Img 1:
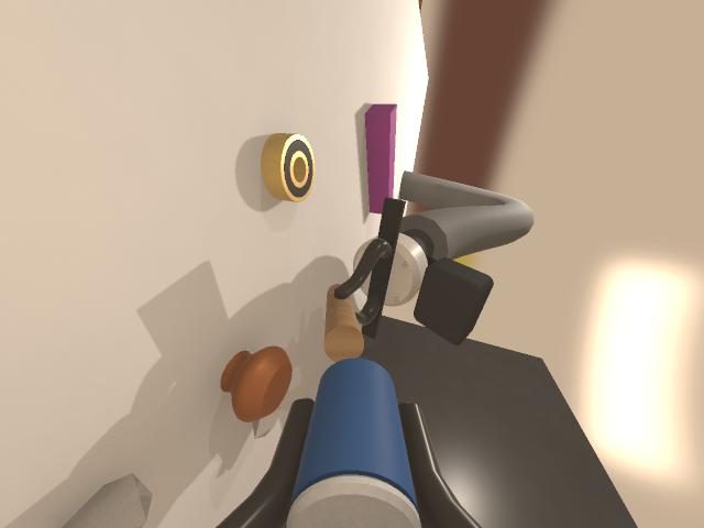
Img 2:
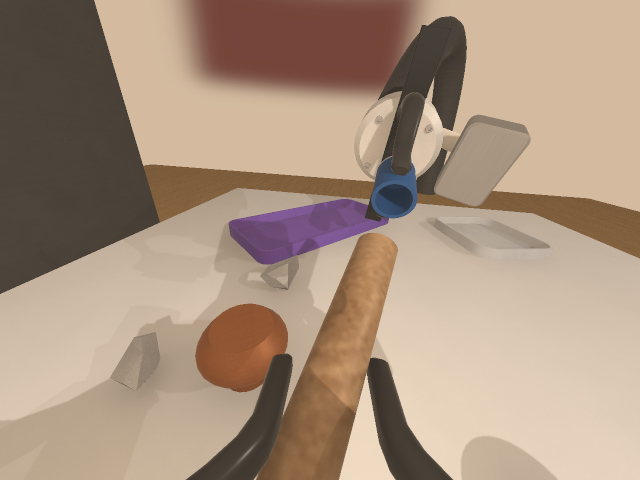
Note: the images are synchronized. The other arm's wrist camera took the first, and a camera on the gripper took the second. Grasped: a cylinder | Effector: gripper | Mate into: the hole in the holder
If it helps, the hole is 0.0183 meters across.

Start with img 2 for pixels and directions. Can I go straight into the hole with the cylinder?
Not yet. Swing the cylinder's rear end 8.6° to the right and 5.4° nearer to the camera, pivoting on its tip. Move the cylinder 5.3 mm to the right and 4.5 mm nearer to the camera. Then guide it straight in.
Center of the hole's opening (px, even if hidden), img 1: (356, 391)
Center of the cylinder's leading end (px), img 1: (344, 344)
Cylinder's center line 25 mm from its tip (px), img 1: (341, 324)
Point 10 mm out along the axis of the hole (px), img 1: (356, 368)
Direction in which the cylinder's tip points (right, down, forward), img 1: [0.09, 0.10, -0.99]
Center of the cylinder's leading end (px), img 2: (376, 247)
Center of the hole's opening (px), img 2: (393, 200)
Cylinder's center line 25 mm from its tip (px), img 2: (359, 297)
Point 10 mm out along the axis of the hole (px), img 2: (392, 211)
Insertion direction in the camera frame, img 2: [0.28, -0.66, 0.70]
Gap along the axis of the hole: 31.2 mm
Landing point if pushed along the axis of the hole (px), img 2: (382, 207)
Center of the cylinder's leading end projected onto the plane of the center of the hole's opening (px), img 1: (337, 402)
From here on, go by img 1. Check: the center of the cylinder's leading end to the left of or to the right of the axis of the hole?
Left
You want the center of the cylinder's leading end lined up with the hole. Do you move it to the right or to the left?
Right
